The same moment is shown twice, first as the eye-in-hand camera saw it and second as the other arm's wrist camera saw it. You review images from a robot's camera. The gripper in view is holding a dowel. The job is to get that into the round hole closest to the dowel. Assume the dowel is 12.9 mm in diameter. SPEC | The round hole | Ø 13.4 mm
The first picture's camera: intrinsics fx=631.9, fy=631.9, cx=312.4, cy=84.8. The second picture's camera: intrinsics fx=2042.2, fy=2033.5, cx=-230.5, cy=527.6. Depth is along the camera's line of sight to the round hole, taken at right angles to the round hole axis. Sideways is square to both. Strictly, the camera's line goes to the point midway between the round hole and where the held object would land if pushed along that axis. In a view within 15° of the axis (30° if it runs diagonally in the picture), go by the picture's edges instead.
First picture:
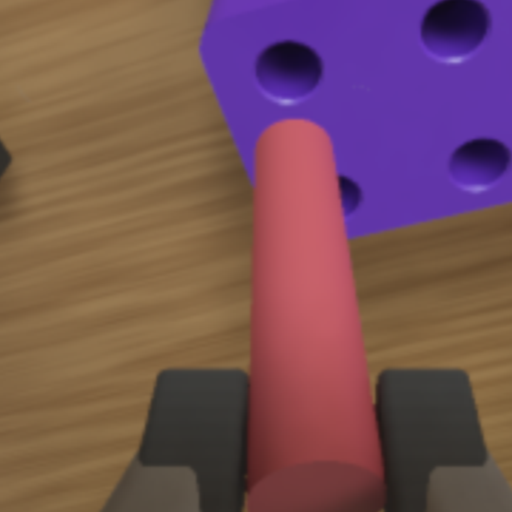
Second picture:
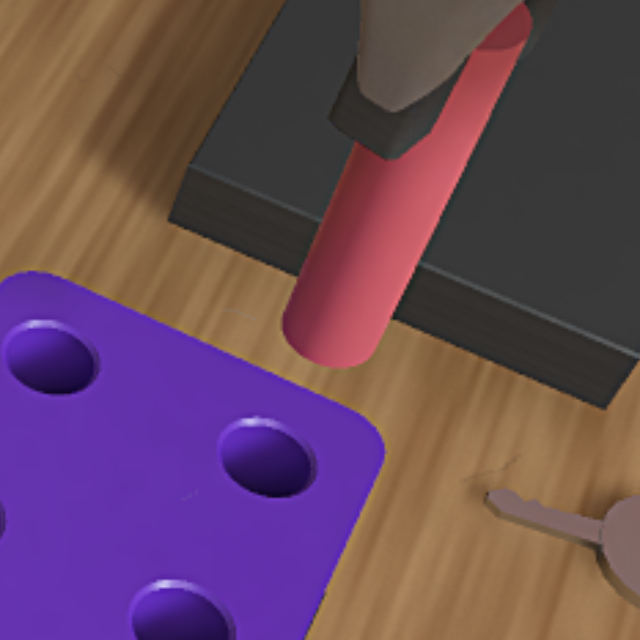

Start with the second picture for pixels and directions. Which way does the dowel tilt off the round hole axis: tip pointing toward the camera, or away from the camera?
away
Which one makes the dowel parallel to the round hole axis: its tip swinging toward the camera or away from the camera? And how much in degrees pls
toward, 2°
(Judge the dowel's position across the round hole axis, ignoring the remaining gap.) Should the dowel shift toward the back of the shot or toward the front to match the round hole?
Toward the back
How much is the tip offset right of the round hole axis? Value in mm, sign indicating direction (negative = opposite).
-0.1
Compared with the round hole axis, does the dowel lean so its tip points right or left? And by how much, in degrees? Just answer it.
right, 1°
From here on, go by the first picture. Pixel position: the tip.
[293, 151]
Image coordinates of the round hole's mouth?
[288, 73]
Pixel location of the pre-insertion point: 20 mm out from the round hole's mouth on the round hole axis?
[287, 125]
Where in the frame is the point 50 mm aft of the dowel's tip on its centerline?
[314, 454]
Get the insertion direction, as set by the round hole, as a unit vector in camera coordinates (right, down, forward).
[-0.03, -0.48, 0.87]
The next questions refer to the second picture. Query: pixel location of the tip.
[329, 330]
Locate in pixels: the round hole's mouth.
[267, 457]
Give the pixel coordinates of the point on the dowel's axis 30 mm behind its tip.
[402, 168]
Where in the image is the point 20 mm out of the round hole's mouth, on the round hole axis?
[311, 366]
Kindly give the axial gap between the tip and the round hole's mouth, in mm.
28.4 mm
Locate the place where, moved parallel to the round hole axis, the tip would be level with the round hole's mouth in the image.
[263, 462]
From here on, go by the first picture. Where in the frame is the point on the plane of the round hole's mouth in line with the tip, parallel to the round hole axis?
[293, 72]
